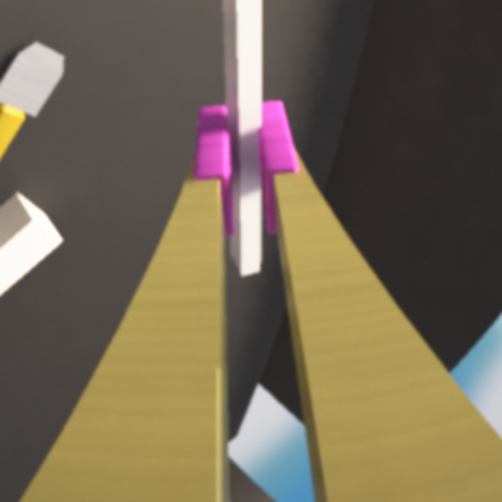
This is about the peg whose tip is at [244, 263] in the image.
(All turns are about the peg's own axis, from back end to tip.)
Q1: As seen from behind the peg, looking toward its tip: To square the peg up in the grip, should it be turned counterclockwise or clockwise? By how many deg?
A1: clockwise, 18 deg
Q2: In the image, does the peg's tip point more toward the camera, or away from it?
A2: away
